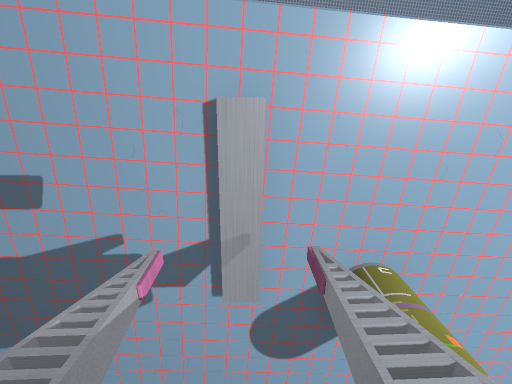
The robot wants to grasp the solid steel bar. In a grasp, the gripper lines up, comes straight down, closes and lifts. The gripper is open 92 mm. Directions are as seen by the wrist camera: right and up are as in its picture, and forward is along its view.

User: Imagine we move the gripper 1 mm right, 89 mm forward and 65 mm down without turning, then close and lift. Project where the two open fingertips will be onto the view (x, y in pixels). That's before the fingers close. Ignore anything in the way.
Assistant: (198, 297) and (289, 294)

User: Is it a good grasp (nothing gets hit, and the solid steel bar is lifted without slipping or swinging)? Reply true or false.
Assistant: false
